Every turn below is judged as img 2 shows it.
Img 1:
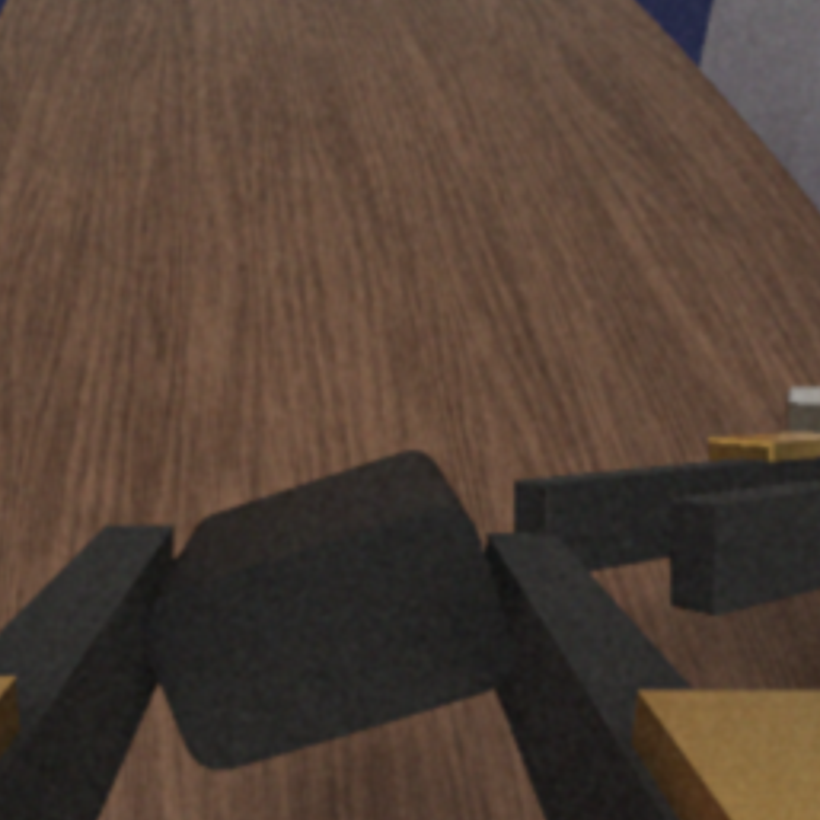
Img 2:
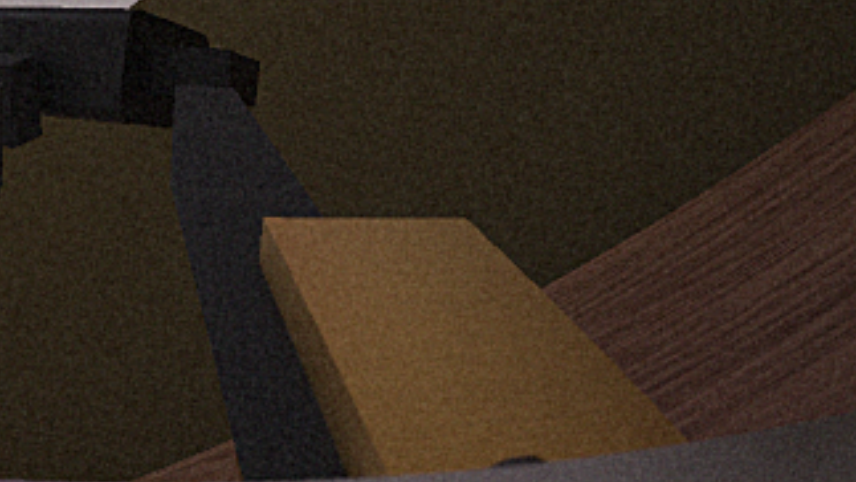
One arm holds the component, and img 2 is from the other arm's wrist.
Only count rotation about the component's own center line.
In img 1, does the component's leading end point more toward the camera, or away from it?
Away
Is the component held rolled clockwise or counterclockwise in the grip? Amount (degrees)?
Clockwise, 19.6 deg
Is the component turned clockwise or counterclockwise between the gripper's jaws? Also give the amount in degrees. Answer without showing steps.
Clockwise, 19.6 deg
